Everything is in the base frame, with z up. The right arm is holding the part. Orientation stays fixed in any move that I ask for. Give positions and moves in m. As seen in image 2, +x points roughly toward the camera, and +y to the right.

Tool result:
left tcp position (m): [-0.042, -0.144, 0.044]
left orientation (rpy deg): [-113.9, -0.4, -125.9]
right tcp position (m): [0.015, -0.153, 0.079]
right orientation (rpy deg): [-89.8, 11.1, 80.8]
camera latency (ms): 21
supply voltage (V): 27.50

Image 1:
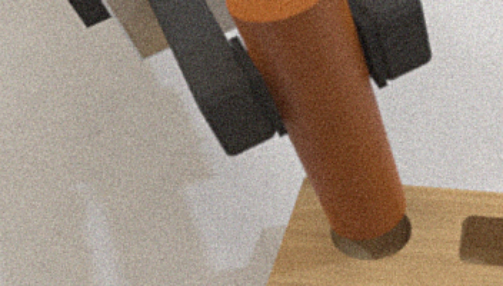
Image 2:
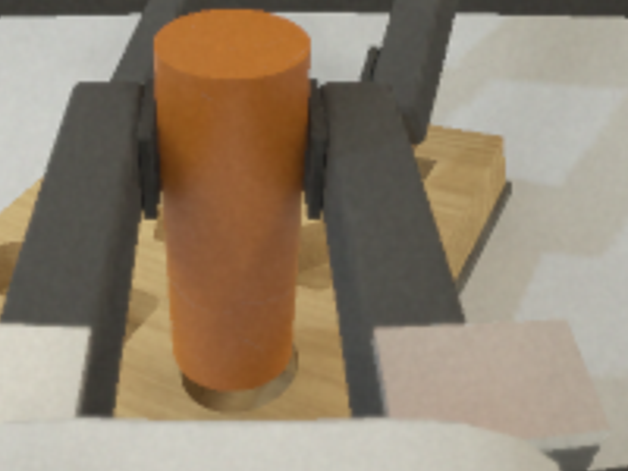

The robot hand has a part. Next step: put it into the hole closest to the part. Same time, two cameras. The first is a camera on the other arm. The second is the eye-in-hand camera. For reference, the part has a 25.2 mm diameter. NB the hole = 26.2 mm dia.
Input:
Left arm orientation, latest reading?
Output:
[-113.9, -0.4, -125.9]
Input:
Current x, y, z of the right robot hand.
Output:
[0.015, -0.153, 0.079]
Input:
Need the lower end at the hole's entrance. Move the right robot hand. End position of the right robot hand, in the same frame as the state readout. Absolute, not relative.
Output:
[0.014, -0.153, 0.071]
